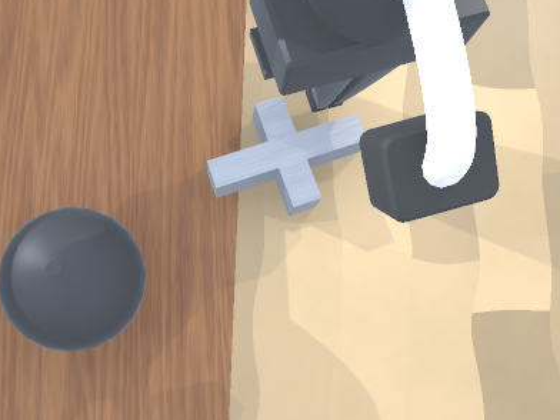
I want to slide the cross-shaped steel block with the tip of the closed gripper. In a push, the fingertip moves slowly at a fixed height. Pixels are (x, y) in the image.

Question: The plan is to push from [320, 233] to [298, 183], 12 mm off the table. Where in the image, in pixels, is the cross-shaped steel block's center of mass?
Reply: [285, 156]

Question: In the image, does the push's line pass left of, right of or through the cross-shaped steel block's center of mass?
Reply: Through it

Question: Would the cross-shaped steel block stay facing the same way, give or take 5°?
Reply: Yes.
